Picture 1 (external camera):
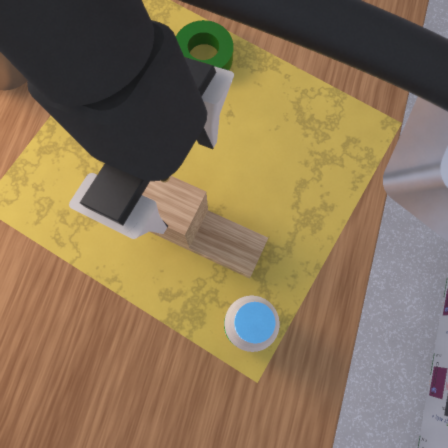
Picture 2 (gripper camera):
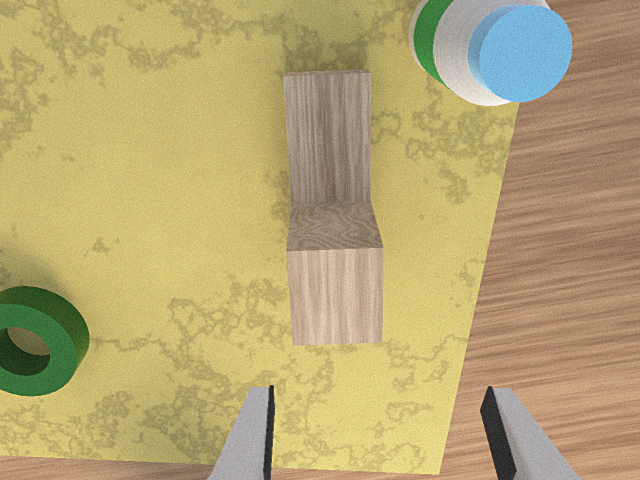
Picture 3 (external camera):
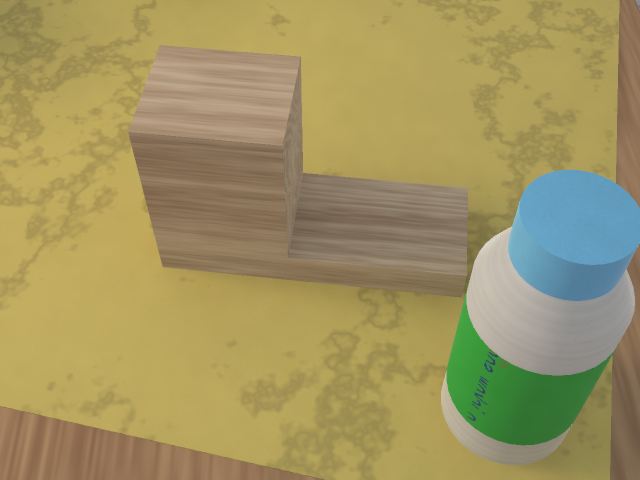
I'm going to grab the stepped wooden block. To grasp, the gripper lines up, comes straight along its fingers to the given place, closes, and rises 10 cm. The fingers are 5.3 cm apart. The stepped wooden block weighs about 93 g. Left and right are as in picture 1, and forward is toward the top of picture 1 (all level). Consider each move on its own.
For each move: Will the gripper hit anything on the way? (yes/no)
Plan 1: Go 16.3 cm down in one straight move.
yes
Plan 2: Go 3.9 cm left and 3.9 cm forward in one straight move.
no
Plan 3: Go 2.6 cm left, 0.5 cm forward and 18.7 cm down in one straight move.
yes
